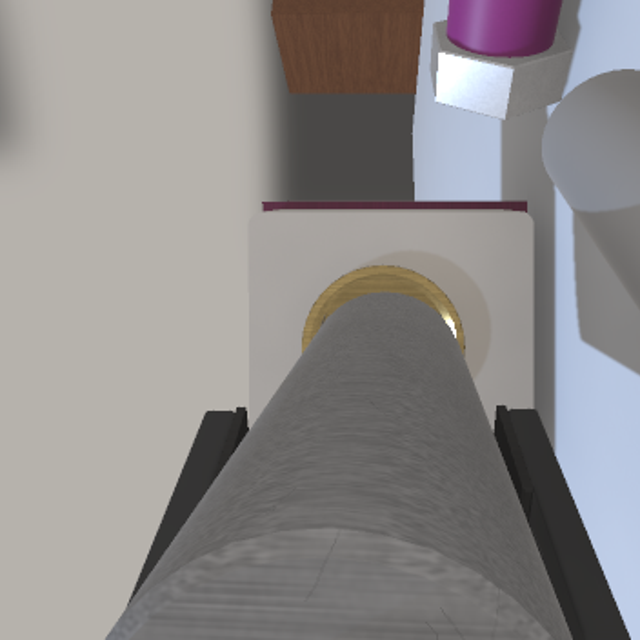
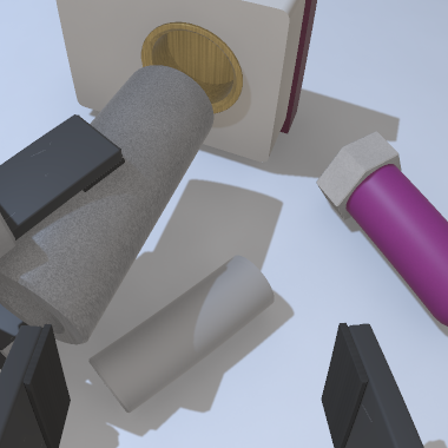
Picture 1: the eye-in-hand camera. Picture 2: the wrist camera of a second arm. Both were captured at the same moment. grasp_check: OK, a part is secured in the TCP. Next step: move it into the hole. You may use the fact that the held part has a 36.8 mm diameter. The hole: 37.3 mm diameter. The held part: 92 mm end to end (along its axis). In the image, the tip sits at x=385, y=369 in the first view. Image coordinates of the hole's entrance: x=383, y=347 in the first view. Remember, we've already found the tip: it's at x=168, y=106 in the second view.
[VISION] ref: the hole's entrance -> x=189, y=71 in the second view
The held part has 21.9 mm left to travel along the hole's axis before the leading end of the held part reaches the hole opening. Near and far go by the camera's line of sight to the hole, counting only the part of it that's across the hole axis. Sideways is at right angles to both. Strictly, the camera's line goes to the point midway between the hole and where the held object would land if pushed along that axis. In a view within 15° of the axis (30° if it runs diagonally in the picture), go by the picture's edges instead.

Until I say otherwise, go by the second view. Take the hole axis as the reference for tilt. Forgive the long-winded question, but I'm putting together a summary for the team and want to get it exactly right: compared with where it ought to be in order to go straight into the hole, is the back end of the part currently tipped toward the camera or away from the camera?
Toward
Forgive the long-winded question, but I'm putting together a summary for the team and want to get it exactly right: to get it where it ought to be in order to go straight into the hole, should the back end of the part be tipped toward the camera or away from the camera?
Away
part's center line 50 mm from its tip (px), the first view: x=372, y=479
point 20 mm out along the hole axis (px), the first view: x=383, y=371
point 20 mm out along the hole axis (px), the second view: x=168, y=101
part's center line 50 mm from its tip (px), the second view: x=102, y=199
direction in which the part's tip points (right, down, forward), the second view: [0.38, -0.66, 0.65]
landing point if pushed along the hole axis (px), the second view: x=192, y=73
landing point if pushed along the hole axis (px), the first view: x=384, y=343
